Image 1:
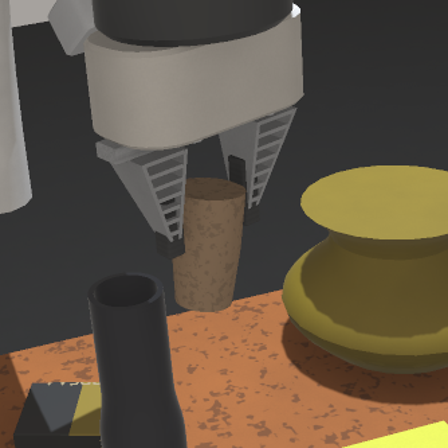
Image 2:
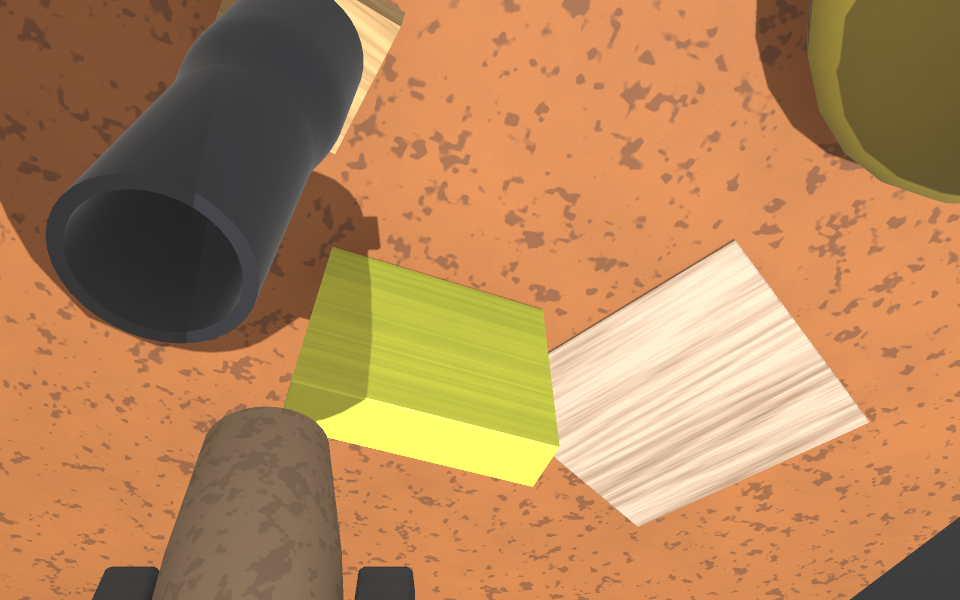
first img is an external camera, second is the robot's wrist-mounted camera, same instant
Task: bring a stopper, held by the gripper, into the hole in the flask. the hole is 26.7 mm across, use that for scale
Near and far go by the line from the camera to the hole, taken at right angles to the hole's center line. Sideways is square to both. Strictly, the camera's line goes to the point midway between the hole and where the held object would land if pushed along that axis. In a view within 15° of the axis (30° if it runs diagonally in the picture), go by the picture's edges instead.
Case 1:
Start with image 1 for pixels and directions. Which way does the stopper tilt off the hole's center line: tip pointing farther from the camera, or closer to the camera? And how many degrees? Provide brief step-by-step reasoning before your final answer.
If it were straight, the stopper would be seen about 60° from end-on
It's seen about 66° from end-on
Its back end leans 66 - 60 = 6° farther from the camera, so its tip points closer to the camera
So: Closer, 6°
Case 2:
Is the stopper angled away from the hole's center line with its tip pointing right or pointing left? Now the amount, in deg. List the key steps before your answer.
Tip at x=203, y=300
30 mm back along its center line: x=206, y=226
If it were straight, that would be at x=196, y=230
The difference has a component of 10.4 px right
At about 2.65 px/mm, that's 10.4 / 2.65 = 3.9 mm
Its back end leans asin(3.9 / 30) = 7° that way, so its tip points left
So: Left, 7°
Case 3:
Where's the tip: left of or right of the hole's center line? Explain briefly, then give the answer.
Tip at x=203, y=300, hole at x=125, y=290
Gap along the axis ≈ 5.2 mm
Pushed straight in, it lands at x=204, y=311
Its miss has a component of 76.4 px right
Scale that way ≈ 2.49 px/mm
Offset = 76.4 / 2.49 = 30.7 mm
So: Right
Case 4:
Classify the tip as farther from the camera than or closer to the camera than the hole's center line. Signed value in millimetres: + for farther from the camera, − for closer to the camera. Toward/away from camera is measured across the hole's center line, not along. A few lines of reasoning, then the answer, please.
Image 1: tip at x=203, y=300, hole at x=125, y=290
Image 2: tip at x=267, y=449, hole at x=155, y=266
Let g be the gap along the axis, d the offset away from image 1's camera, and s the offset to the right in image 1
s ≈ 30.7 mm
In image 1 it looks -7.2 mm out along the axis: 0.88 g + 0.48 d - 0.02 s = -7.2
In image 2 it looks 18.8 mm out along the axis: 0.67 g - 0.74 d - 0.06 s = 18.8
Solving: g = 5.2 mm, d = -23.2 mm
So: -23.2
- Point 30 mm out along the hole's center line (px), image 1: x=117, y=224
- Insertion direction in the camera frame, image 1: [0.13, 0.94, 0.32]
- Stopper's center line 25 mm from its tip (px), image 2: x=253, y=575
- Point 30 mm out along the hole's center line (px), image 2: x=61, y=408
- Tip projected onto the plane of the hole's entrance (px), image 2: x=274, y=427
